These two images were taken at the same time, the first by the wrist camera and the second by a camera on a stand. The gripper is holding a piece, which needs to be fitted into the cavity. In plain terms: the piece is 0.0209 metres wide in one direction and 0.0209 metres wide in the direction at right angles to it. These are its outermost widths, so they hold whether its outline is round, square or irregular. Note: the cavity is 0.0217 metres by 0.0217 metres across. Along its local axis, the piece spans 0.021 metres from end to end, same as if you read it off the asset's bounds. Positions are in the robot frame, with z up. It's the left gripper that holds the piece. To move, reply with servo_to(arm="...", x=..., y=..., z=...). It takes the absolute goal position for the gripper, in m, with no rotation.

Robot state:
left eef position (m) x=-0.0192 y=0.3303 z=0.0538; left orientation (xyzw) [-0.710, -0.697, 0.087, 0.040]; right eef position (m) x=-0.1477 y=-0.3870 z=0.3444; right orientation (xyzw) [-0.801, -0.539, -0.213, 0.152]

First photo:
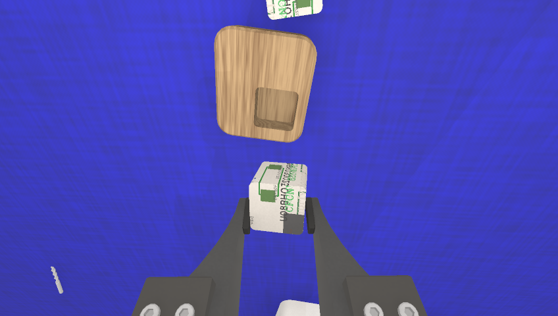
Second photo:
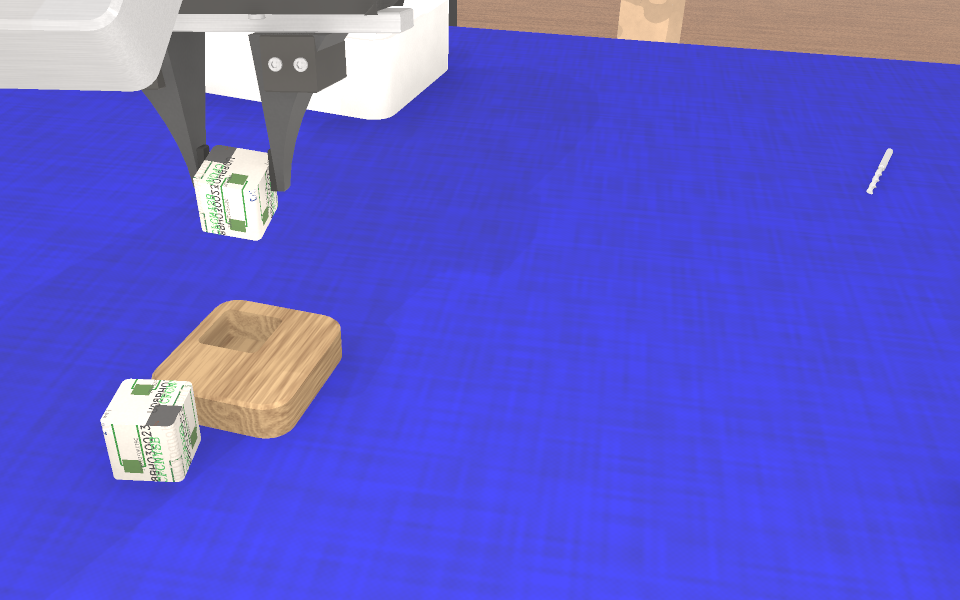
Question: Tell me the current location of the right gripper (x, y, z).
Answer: x=-0.1477 y=-0.3870 z=0.3444
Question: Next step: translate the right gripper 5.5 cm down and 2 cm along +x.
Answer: servo_to(arm="right", x=-0.1277, y=-0.3870, z=0.2894)
